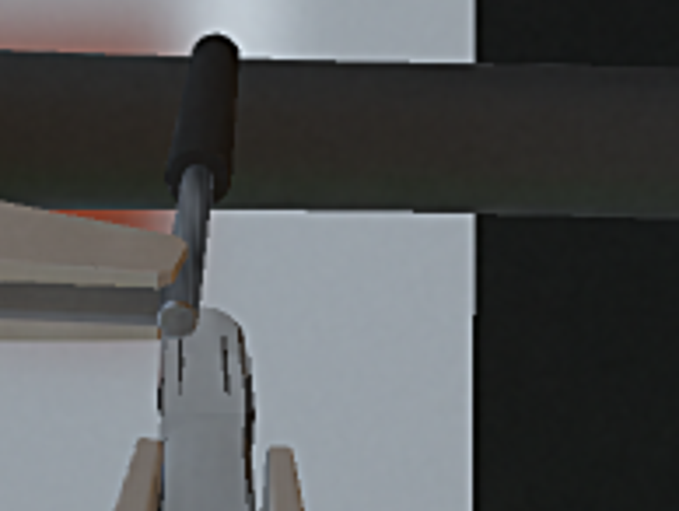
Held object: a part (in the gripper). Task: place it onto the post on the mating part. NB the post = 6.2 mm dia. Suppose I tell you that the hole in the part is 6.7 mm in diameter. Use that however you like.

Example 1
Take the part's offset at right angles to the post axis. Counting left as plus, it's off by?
-4 mm

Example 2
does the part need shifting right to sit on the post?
no

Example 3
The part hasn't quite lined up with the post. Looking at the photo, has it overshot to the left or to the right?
It has overshot to the right.

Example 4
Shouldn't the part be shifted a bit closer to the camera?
No

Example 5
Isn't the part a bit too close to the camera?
Yes

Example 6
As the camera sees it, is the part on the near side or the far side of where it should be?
the near side

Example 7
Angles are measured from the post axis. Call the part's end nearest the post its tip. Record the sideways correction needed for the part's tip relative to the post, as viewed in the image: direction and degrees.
Right, 3.0°

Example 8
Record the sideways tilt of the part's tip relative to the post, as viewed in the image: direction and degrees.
Left, 3.0°

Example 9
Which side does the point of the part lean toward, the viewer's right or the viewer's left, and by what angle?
The viewer's left, 3.0°

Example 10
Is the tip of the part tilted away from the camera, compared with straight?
Yes

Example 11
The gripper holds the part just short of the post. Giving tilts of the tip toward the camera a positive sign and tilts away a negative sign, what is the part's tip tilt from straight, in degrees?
-1.6°

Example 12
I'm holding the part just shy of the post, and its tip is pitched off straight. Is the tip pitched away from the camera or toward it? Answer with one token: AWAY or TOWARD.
AWAY
